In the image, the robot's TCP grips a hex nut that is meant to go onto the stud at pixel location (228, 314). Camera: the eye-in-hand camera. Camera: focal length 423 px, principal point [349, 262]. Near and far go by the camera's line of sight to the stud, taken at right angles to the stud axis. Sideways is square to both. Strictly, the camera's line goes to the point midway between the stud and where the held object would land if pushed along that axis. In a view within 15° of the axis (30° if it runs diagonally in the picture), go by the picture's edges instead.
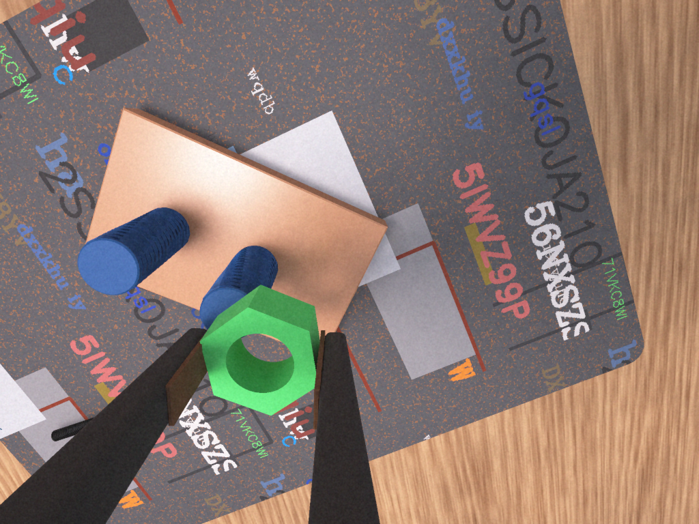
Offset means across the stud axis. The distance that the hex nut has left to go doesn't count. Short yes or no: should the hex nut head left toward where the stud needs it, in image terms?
Yes
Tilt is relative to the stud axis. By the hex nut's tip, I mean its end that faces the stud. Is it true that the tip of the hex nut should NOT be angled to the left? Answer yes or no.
no
